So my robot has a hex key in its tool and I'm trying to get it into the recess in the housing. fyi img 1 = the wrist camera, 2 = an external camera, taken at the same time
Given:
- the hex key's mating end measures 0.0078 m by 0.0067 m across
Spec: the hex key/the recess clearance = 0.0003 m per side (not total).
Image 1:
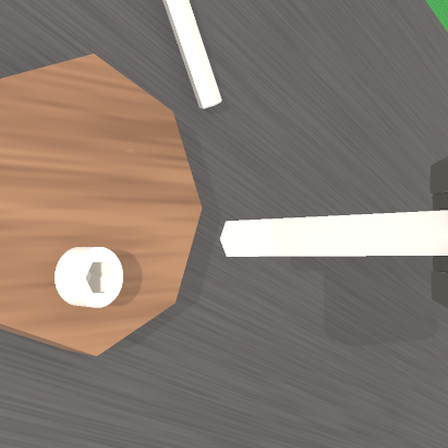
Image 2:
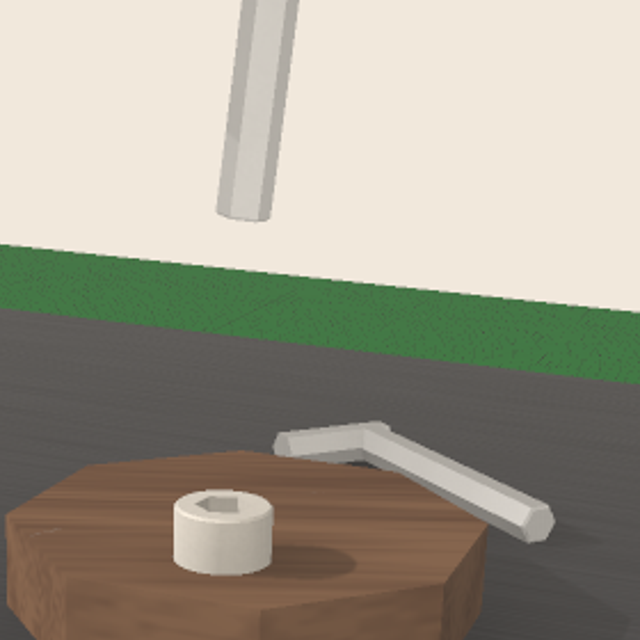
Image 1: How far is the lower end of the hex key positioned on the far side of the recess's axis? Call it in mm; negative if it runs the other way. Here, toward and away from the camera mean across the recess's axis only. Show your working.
Image 1: tip at (230, 238), recess at (100, 277)
Image 2: tip at (242, 218), recess at (223, 504)
Let g be the gap along the axis, d the offset away from image 1's camera, and s the offset downward in image 1
s ≈ -8.7 mm
In image 1 it looks 24.2 mm out along the axis: 0.59 g + 0.81 d + 0.04 s = 24.2
In image 2 it looks 40.5 mm out along the axis: 0.95 g - 0.31 s = 40.5
Solving: g = 39.8 mm, d = 1.3 mm
Answer: +1.3
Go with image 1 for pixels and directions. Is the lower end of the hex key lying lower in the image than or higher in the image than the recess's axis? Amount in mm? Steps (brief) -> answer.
Tip at (230, 238), recess at (100, 277)
Gap along the axis ≈ 39.8 mm
Pushed straight in, it lands at (105, 240)
Its miss has a component of 37.1 px up in the image
Scale that way ≈ 4.28 px/mm
Offset = 37.1 / 4.28 = 8.7 mm
Answer: 8.7 mm higher
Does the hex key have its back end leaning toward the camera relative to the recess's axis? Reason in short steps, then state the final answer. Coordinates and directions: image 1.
Tip at (230, 238)
30 mm back along its center line: (377, 234)
If it were straight, that would be at (369, 237)
The difference has a component of 9.1 px away from the camera
At about 3.23 px/mm, that's 9.1 / 3.23 = 2.8 mm
Its back end leans asin(2.8 / 30) = 5° that way, so its tip points toward the camera
Answer: no
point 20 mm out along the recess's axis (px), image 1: (156, 280)
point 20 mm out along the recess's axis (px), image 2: (228, 368)
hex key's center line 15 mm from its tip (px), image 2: (256, 110)
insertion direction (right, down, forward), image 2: [-0.04, 0.95, 0.30]
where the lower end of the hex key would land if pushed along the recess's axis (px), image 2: (233, 486)
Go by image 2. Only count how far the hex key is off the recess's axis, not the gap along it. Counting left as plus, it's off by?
-1.4 mm
